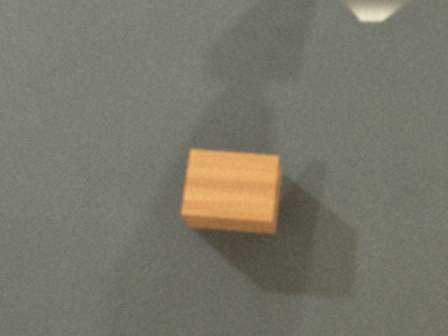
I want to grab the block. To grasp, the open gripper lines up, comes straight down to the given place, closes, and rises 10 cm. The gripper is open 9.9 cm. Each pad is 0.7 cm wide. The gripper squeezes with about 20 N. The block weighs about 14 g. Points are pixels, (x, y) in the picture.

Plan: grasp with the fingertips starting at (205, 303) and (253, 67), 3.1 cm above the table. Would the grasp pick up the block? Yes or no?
No
